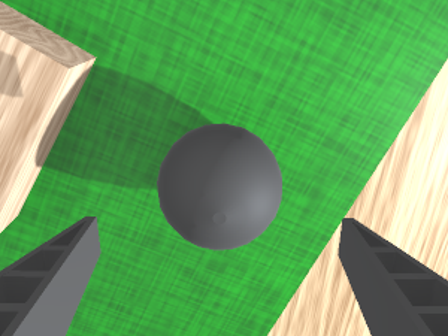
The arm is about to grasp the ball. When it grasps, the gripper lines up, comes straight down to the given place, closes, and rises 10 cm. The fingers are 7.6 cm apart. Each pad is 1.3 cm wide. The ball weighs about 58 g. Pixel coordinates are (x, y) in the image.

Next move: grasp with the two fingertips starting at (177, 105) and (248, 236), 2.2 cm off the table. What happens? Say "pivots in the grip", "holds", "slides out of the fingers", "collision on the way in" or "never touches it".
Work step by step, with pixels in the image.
Way in: clear.
The fingers overlap it by 3.5 cm from their tips.
Width at the pads: 5.6 cm
Once gripped, the pads press on it head-on.
Weight: about 58 g
Center of mass: (219, 185), 0.1 cm horizontally from the middle of where it's gripped
The pads can hold that.
Answer: holds
